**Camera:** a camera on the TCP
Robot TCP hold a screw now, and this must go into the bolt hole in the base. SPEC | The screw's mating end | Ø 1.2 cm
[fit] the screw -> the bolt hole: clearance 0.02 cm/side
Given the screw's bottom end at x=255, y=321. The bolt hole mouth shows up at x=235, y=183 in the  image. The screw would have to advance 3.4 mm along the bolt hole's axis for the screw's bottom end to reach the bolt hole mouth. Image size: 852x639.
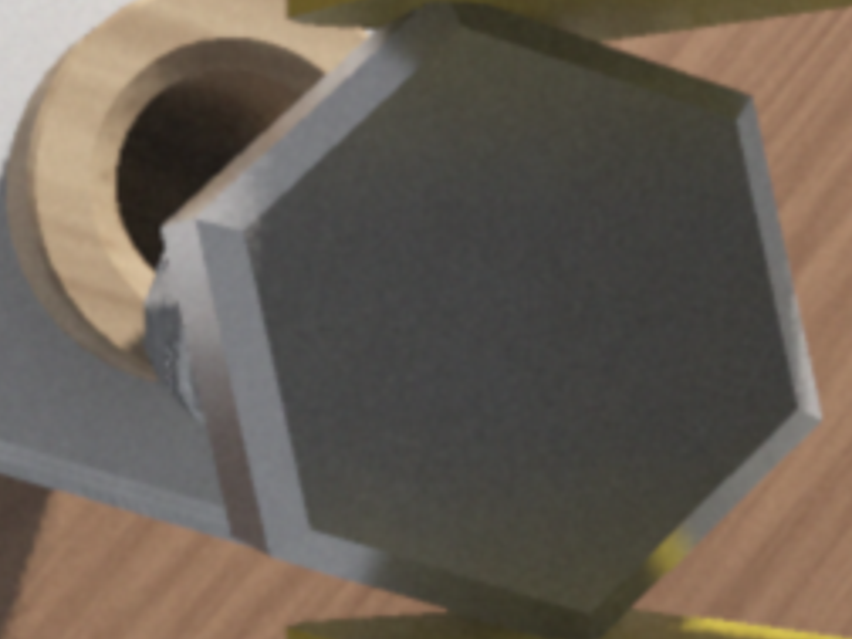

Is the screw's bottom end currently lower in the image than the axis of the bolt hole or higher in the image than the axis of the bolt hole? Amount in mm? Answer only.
Lower, 7.3 mm
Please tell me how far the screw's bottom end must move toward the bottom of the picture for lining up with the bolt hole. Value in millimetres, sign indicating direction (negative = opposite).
-7.3
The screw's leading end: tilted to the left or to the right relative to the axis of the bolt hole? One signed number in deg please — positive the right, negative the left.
2
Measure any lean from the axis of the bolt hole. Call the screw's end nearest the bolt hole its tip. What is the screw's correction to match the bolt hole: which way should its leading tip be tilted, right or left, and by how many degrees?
Left, 2 degrees
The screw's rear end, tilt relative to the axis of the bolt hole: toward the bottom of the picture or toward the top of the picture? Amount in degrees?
0°
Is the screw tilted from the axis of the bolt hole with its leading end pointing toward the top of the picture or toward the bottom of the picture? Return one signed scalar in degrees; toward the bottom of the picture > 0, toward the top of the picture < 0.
0
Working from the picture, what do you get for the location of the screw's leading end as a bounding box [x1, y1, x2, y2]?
[144, 210, 364, 433]
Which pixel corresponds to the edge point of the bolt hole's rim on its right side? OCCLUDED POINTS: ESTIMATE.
x=348, y=185
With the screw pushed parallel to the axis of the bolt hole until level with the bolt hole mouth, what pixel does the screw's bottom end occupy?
x=241, y=321
